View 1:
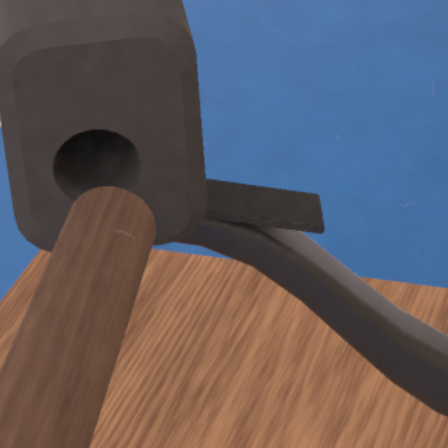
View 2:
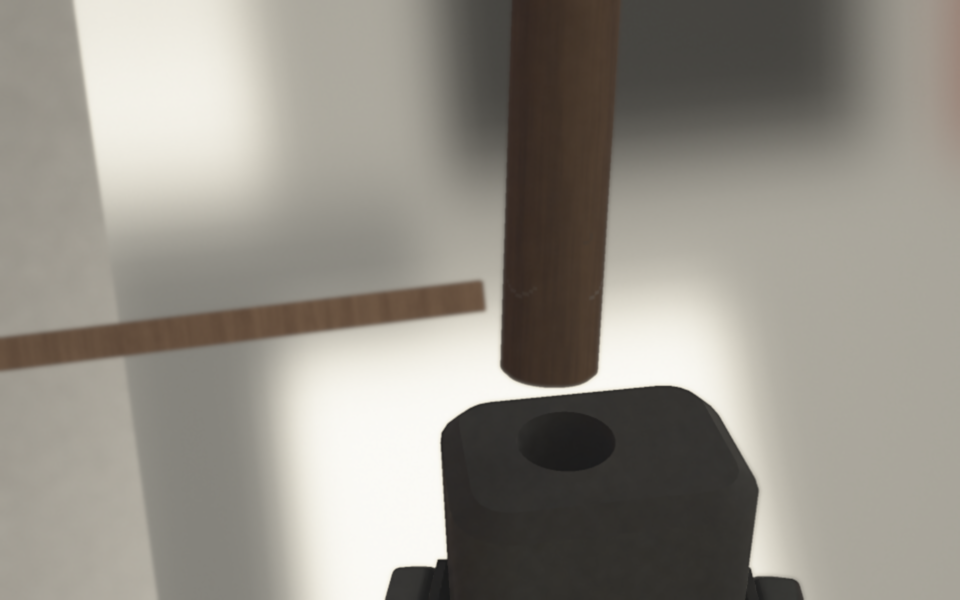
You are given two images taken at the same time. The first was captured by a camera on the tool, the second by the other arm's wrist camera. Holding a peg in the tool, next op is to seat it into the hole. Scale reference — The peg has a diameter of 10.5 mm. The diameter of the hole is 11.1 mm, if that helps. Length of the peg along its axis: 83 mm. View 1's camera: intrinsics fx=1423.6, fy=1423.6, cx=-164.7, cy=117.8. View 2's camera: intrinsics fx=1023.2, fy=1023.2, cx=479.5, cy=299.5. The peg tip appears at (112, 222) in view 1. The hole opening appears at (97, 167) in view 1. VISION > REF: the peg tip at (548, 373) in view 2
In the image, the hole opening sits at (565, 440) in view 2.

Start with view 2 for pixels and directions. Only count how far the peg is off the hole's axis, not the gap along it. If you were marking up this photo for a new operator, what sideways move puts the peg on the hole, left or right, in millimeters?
Right, 2 mm

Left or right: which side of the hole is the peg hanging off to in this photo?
left

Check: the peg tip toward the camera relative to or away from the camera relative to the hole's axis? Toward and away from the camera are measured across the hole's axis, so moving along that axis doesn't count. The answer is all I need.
toward

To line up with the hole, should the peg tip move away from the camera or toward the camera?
away

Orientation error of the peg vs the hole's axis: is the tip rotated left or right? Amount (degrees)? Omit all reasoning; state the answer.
left, 2°

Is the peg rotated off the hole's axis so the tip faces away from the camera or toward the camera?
toward

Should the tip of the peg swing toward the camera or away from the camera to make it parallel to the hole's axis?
away
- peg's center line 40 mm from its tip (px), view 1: (41, 413)
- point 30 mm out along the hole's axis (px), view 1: (112, 304)
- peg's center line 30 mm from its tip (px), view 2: (562, 86)
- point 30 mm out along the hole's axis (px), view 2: (569, 193)
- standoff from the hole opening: 10 mm
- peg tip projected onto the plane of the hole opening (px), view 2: (548, 448)
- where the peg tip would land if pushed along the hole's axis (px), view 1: (107, 181)

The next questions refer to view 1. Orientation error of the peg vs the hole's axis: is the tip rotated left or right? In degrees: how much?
right, 13°
